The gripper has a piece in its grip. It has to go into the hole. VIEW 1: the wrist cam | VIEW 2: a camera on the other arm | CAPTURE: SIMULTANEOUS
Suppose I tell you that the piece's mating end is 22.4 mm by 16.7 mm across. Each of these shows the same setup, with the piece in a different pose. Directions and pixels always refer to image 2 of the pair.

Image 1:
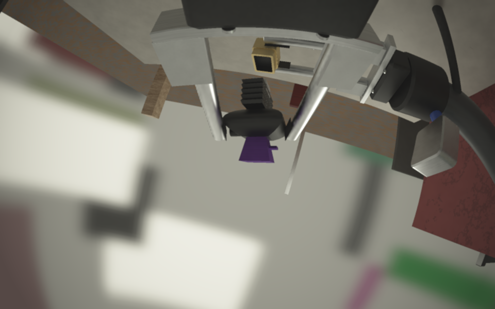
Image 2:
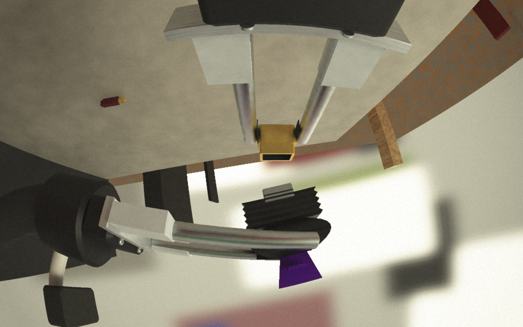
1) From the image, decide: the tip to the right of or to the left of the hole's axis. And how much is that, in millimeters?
Left, 0.3 mm

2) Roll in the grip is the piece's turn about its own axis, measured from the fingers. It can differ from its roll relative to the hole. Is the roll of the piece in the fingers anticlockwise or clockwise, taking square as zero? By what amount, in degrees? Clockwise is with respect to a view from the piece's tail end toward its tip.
Anticlockwise, 17°
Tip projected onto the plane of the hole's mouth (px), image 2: (276, 156)
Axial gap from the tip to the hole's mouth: 26.9 mm

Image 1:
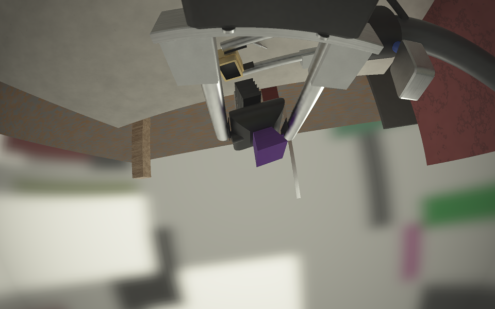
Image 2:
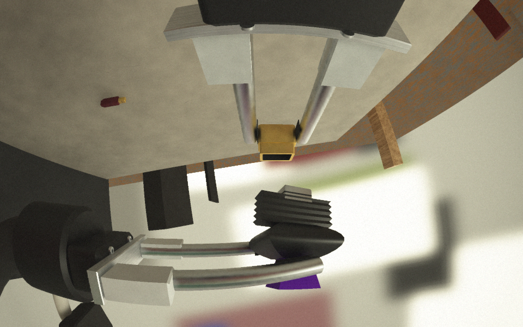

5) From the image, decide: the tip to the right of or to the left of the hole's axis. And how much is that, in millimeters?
Right, 12.9 mm

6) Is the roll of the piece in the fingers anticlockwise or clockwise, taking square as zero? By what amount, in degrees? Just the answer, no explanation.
Anticlockwise, 2°
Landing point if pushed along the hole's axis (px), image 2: (292, 155)
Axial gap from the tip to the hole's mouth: 28.6 mm

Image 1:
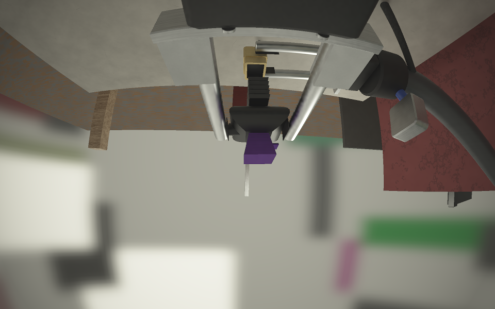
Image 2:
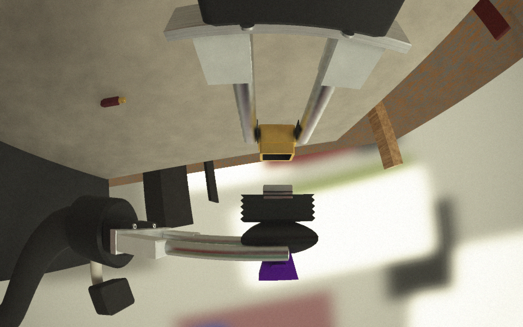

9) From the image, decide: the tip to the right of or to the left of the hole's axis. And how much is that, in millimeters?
0.0 mm

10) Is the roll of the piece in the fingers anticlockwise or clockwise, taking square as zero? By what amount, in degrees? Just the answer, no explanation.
0°
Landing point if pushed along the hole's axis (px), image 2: (276, 157)
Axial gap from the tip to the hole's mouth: 23.9 mm
